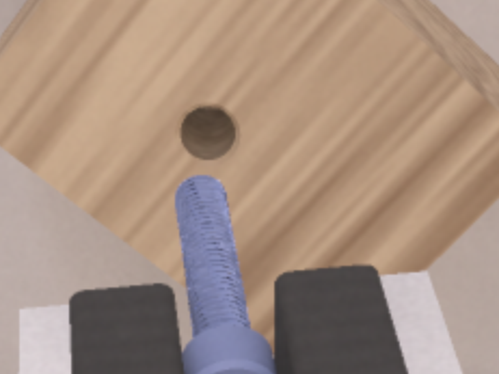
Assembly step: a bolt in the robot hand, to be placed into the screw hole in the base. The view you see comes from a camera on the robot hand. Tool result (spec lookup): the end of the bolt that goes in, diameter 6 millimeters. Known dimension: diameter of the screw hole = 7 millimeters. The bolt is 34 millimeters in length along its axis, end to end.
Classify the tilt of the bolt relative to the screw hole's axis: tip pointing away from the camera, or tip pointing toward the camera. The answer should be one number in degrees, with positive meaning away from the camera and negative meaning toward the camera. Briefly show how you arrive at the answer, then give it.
Tip at (200, 196)
30 mm back along its center line: (227, 370)
If it were straight, that would be at (190, 317)
The difference has a component of 53.9 px away from the camera
At about 9.21 px/mm, that's 53.9 / 9.21 = 5.9 mm
Its rear end leans asin(5.9 / 30) = 11° that way, so its tip points toward the camera
Answer: -11

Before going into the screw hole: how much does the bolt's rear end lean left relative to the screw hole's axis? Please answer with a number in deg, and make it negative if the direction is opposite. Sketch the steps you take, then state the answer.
Tip at (200, 196)
30 mm back along its center line: (227, 370)
If it were straight, that would be at (190, 317)
The difference has a component of 42.0 px right
At about 10.38 px/mm, that's 42.0 / 10.38 = 4.0 mm
Its rear end leans asin(4.0 / 30) = 8° that way, so its tip points left
Answer: -8
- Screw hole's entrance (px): (207, 135)
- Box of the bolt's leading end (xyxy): [174, 174, 225, 217]
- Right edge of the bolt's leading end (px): (225, 196)
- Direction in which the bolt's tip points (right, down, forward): [-0.10, -0.72, 0.68]
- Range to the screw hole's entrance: 17.4 cm
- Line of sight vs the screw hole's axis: 20°
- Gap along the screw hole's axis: 20.0 mm
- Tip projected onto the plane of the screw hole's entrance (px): (205, 134)
